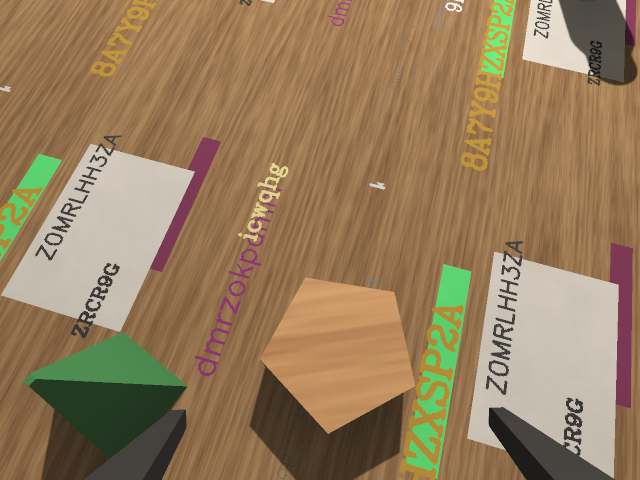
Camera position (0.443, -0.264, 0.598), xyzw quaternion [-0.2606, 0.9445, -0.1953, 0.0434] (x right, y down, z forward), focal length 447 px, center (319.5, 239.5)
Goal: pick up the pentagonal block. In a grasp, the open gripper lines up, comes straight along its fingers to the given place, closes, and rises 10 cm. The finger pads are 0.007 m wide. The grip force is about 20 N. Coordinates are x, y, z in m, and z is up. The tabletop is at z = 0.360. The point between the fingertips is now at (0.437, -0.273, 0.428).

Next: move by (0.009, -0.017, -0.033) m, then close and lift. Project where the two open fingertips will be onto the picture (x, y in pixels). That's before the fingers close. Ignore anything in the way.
(211, 372) and (455, 371)

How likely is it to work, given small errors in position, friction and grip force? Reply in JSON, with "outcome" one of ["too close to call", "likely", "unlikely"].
{"outcome": "unlikely"}
